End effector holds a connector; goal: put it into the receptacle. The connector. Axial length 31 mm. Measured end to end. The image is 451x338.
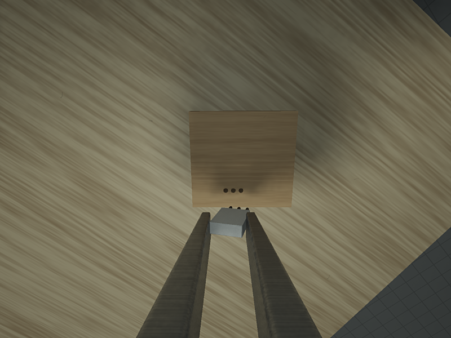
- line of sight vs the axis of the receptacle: 20°
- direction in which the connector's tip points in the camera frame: [0.26, -0.18, 0.95]
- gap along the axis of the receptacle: 18 mm
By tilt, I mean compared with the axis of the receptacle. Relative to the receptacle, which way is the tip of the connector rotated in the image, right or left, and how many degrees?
Right, 14 degrees
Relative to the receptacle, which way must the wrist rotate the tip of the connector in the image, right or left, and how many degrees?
Left, 14 degrees
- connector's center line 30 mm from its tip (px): (225, 229)
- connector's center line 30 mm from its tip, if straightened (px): (241, 234)
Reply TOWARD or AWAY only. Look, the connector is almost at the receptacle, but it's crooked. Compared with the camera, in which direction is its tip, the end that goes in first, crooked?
AWAY
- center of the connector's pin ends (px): (239, 208)
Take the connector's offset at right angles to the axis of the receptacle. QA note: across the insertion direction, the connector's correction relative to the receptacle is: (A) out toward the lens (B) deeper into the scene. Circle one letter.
A
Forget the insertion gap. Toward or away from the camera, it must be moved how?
Toward the camera
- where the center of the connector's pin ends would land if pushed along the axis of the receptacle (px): (237, 197)
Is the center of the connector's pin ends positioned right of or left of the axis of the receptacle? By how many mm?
right, 3 mm
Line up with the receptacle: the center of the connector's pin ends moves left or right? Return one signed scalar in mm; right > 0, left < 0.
-3
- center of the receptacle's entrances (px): (233, 190)
